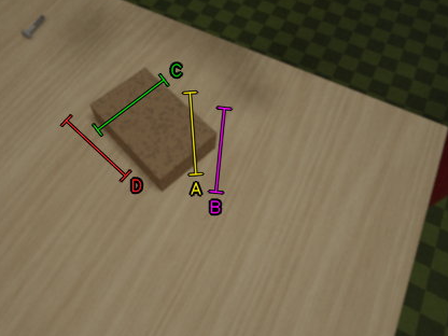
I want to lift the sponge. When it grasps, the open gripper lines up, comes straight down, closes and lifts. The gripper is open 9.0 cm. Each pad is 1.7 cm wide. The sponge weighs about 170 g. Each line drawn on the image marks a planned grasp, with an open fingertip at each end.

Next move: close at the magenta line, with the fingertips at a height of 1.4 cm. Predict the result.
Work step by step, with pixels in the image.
Open fingertips: [216, 192] and [224, 108]
Way in: clear.
The fingers overlap it by 1.6 cm from their tips.
They meet a corner or a slope.
That's too steep for friction to hold.
Answer: It slips out as the fingers close.
